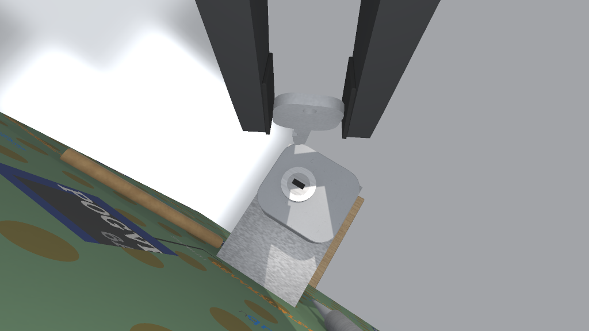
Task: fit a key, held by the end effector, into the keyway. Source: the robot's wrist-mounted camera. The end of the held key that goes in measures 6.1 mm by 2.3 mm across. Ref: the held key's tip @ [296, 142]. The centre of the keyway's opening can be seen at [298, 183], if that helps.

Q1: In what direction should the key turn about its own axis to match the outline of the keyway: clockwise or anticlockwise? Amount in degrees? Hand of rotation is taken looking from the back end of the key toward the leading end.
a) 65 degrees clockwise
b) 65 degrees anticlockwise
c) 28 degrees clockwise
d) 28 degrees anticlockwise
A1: c

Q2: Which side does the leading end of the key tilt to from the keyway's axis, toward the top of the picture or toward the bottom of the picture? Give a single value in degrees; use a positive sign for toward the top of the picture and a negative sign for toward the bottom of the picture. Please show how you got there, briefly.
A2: Leading end at [296, 142]
30 mm back along its center line: [306, 115]
If it were straight, that would be at [301, 110]
The difference has a component of 4.4 px toward the bottom of the picture
At about 2.98 px/mm, that's 4.4 / 2.98 = 1.5 mm
Its back end leans asin(1.5 / 30) = 3° that way, so its leading end points toward the top of the picture
Final answer: 3

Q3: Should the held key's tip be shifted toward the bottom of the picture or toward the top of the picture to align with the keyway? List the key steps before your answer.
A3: Leading end at [296, 142], keyway at [298, 183]
Gap along the axis ≈ 41.1 mm
Pushed straight in, it lands at [293, 167]
Its miss has a component of 16.7 px toward the top of the picture
Scale that way ≈ 1.85 px/mm
Offset = 16.7 / 1.85 = 9.0 mm
Final answer: Down

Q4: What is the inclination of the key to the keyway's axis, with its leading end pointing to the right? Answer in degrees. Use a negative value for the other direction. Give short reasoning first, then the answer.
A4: Leading end at [296, 142]
30 mm back along its center line: [306, 115]
If it were straight, that would be at [301, 110]
The difference has a component of 5.1 px to the right
At about 3.22 px/mm, that's 5.1 / 3.22 = 1.6 mm
Its back end leans asin(1.6 / 30) = 3° that way, so its leading end points to the left
Final answer: -3

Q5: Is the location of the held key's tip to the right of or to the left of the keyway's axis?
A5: Left

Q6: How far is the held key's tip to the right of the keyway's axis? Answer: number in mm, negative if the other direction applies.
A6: -2.8

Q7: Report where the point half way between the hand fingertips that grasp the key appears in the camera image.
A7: [306, 120]

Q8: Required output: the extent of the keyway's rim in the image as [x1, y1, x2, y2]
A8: [291, 178, 305, 189]

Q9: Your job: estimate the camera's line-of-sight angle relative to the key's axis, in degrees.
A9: 17 degrees

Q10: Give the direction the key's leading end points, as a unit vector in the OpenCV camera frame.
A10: [-0.09, 0.20, 0.97]

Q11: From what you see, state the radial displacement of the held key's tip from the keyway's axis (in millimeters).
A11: 9.4 mm
